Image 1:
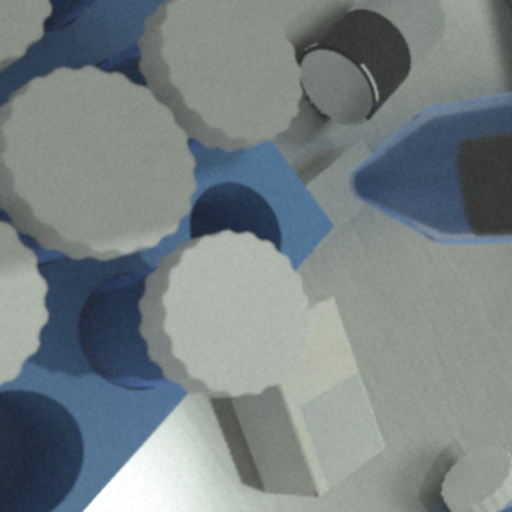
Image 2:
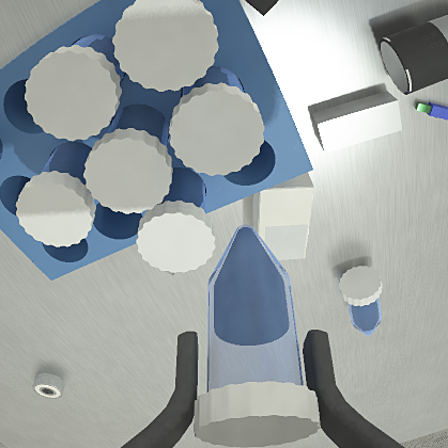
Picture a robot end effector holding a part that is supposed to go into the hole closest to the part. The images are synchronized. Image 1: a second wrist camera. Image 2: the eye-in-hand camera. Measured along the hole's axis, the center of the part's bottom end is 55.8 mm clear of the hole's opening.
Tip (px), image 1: [361, 183]
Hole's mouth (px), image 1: [238, 233]
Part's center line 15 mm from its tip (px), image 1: [412, 179]
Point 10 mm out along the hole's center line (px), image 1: [260, 226]
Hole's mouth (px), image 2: [246, 161]
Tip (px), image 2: [245, 230]
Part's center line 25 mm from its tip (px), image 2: [249, 287]
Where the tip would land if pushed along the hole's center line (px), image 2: [233, 156]
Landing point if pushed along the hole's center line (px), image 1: [213, 228]
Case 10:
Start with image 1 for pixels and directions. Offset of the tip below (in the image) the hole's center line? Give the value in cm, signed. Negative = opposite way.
-0.29
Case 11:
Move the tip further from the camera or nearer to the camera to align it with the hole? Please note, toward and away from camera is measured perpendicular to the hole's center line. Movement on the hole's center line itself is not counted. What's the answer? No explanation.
Further
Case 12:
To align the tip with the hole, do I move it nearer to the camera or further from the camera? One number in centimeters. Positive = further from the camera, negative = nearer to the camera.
0.66
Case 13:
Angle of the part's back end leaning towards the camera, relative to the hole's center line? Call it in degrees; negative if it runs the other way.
3
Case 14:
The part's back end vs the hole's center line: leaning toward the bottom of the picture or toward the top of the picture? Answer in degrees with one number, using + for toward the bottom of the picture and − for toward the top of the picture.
8
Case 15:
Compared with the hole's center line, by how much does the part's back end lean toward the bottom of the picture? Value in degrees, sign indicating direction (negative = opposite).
8
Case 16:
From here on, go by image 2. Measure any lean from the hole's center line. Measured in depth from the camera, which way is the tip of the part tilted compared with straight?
Toward the camera
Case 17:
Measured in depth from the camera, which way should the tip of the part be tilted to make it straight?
Away from the camera
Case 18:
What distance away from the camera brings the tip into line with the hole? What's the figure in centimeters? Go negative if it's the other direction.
0.40
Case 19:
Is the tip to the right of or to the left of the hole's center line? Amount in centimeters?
0.60 cm left
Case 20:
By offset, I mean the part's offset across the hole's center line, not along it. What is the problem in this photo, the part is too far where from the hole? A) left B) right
A
